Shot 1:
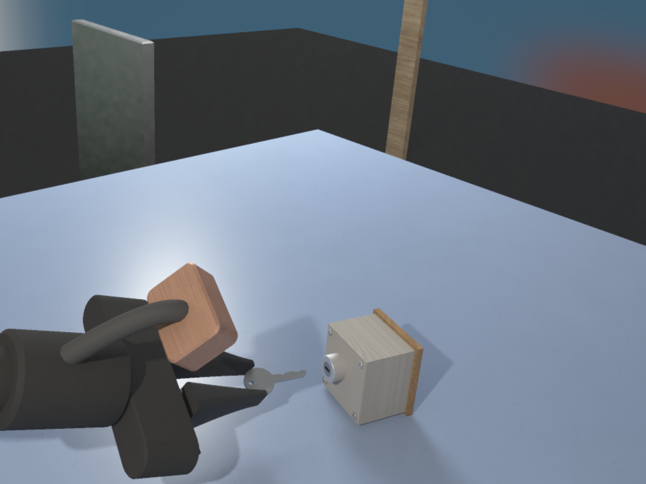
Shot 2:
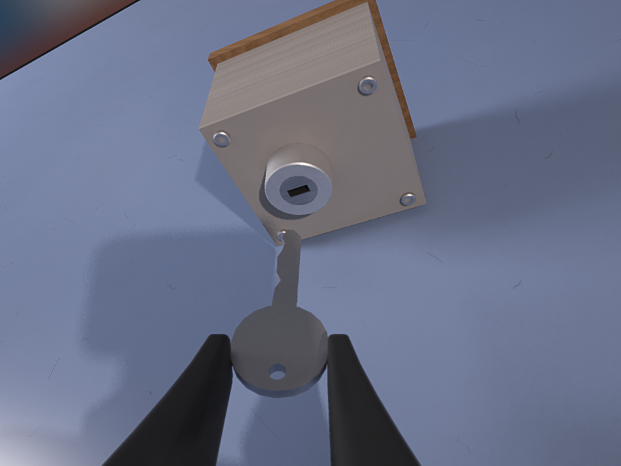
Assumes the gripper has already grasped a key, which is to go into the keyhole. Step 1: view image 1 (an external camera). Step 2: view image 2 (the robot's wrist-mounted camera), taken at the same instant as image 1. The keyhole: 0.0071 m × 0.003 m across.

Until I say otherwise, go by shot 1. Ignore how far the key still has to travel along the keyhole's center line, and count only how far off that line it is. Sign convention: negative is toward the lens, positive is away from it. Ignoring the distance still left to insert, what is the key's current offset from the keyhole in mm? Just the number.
1.8

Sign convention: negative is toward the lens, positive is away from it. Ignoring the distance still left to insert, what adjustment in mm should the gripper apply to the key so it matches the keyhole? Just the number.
-1.8

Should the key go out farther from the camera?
No

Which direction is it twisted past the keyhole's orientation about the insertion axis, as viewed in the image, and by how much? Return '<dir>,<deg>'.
clockwise,22

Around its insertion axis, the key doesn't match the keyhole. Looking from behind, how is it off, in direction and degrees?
Clockwise by 22°

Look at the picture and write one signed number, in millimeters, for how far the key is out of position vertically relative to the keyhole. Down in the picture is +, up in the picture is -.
-1.4 mm

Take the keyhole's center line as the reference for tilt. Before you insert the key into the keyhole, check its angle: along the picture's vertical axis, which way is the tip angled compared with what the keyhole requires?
Down

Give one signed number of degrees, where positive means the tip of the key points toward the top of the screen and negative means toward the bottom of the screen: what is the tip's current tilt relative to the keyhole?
-2

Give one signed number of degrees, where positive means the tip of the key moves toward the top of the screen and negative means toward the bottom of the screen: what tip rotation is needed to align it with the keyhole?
2
